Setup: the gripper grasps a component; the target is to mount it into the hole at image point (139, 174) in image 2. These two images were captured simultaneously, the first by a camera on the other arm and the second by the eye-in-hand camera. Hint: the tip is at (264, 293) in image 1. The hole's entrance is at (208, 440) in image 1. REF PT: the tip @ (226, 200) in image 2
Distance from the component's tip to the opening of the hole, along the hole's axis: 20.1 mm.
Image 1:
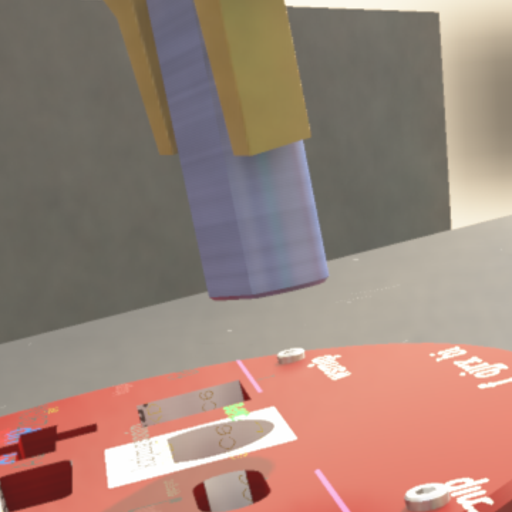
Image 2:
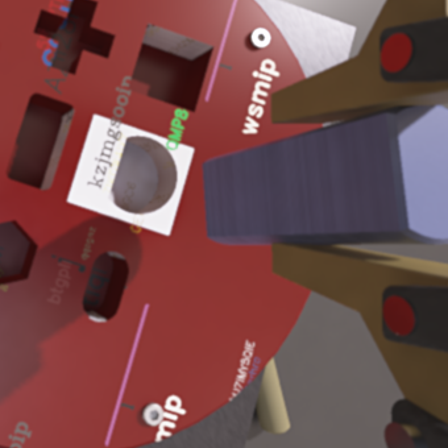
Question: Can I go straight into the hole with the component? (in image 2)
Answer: Not yet. Swing the component's tail end 3 degrees toward the bottom of the picture and 4 degrees nearer to the camera, pivoting on its tip. Twist it 18 degrees clockwise, as seen from its tail end. Shift the component 8.0 mm toward the top of the picture and 10.7 mm nearer to the camera. Then slide it straight in.
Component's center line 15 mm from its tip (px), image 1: (244, 190)
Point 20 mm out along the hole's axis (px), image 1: (176, 312)
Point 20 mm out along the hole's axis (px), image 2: (174, 168)
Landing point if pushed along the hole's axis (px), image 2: (183, 201)
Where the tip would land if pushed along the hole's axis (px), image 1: (295, 423)
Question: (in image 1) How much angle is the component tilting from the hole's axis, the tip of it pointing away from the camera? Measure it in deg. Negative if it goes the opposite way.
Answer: -5
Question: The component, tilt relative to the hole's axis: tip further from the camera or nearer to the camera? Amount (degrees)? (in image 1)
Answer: Nearer, 5 degrees
